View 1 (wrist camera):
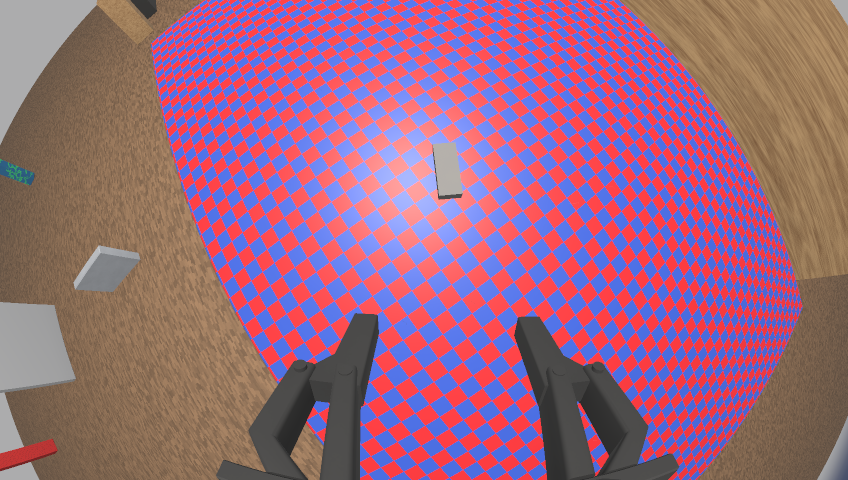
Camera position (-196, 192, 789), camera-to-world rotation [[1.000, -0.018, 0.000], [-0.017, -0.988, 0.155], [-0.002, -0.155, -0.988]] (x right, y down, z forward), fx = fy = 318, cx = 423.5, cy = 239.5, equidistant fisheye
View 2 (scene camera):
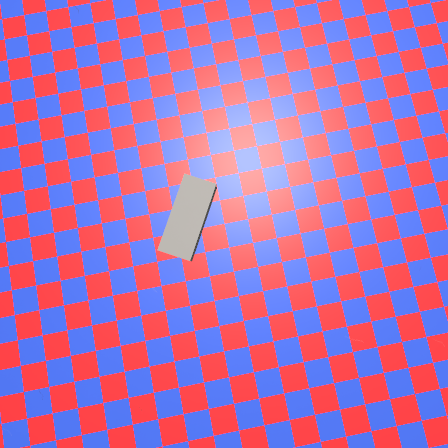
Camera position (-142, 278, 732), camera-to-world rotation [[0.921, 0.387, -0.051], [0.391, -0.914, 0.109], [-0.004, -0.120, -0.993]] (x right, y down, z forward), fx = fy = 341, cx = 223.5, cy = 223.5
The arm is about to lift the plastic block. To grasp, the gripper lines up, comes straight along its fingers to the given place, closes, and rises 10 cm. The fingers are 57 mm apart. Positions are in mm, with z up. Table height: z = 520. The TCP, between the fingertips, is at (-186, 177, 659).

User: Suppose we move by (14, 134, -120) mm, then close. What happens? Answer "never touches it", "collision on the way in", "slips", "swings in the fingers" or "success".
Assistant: never touches it

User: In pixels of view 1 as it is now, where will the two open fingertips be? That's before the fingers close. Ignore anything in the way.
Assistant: (416, 147) and (482, 150)

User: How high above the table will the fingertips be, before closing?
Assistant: 19 mm
